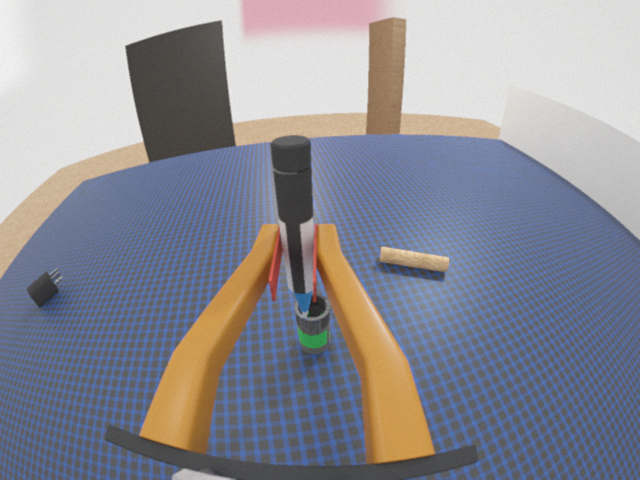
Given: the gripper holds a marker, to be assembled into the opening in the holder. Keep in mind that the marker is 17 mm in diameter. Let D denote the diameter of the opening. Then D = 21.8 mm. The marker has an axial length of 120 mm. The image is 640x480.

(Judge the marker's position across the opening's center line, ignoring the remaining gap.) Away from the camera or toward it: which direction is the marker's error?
Toward the camera.

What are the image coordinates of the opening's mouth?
[312, 305]

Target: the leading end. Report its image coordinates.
[305, 316]

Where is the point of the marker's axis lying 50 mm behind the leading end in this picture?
[300, 264]

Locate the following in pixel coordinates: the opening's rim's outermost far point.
[311, 295]

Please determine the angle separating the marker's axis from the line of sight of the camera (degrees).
36 degrees

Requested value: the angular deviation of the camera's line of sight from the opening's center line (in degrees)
38 degrees

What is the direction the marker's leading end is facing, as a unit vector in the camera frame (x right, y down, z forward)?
[0.02, 0.79, 0.62]

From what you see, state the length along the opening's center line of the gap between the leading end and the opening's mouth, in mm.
8.4 mm

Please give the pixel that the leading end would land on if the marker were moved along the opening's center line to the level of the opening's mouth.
[306, 323]

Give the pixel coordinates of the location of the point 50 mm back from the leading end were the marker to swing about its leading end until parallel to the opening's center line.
[300, 264]
